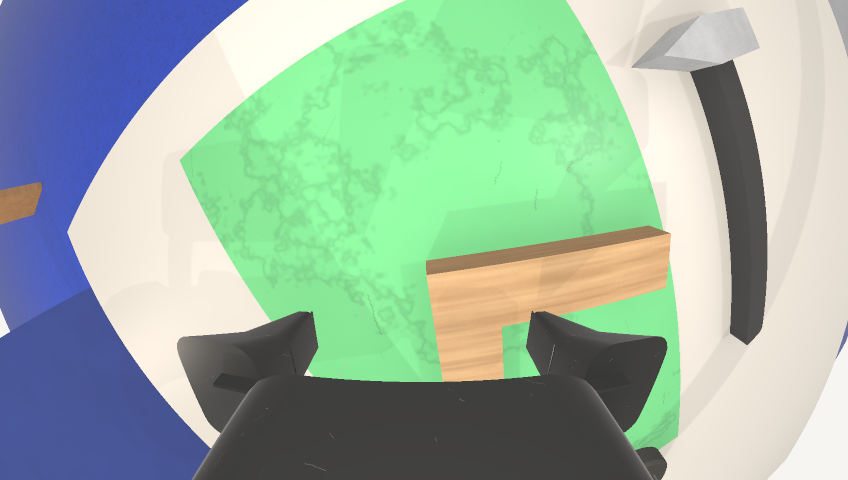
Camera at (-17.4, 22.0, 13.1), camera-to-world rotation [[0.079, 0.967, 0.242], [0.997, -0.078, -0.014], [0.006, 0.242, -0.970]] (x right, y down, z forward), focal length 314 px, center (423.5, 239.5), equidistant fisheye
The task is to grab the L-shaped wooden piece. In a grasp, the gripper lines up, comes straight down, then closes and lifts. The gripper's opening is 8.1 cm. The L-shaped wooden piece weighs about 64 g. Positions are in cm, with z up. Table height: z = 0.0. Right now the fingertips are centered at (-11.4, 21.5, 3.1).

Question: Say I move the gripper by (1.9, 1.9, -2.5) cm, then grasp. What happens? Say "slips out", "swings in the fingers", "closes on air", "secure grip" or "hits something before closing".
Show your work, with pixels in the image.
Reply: Open fingertips: (379, 336) and (548, 332)
Their height above the table: 0.6 cm
Way in: clear.
The fingers overlap it by 1.2 cm from their tips.
Width at the pads: 3.0 cm
Once gripped, the pads press on it about 5° from head-on.
Weight: about 64 g
Center of mass: (520, 337), 2.5 cm horizontally from the middle of where it's gripped
The pads can hold that.
Answer: secure grip
